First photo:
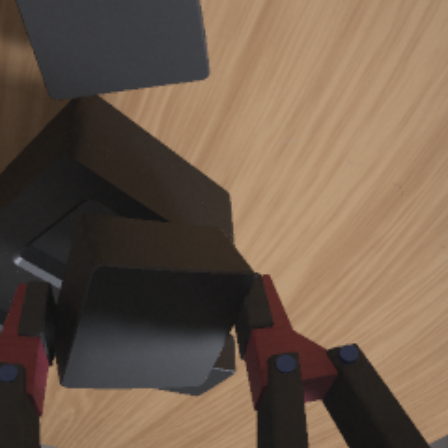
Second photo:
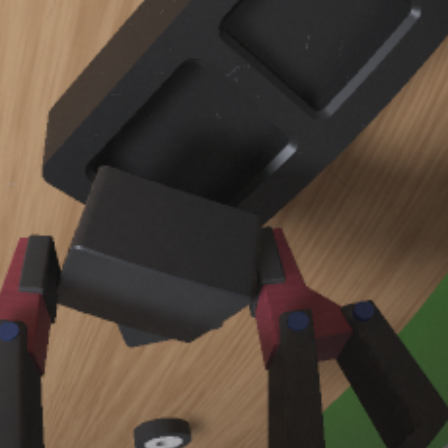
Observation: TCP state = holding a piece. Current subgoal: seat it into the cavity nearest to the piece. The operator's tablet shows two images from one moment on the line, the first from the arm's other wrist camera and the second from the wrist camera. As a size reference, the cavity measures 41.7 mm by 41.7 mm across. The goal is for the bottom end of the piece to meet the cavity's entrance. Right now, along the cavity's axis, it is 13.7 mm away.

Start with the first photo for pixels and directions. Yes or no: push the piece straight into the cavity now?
No. Tilt the piece's tail end 17° left and 19° to the far side, pivoting on its leading end. Turn it 24° clockwise, as seen from its tail end. Shift the piece 0.0103 m left and 0.0131 m to the far side. Then guide it straight in.
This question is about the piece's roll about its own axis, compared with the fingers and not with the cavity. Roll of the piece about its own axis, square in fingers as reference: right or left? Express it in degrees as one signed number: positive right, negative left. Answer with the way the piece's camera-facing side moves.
18
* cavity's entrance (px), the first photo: (102, 265)
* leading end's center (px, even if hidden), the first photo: (135, 282)
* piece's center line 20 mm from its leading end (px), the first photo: (154, 330)
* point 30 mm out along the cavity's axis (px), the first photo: (88, 348)
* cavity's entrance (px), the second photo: (195, 159)
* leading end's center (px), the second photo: (159, 228)
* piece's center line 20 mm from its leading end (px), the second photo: (143, 296)
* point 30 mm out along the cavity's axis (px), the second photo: (221, 233)
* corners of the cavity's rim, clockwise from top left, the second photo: (193, 61), (295, 143), (196, 236), (88, 172)
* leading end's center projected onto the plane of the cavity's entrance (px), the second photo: (153, 196)
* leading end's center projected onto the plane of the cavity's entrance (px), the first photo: (139, 244)
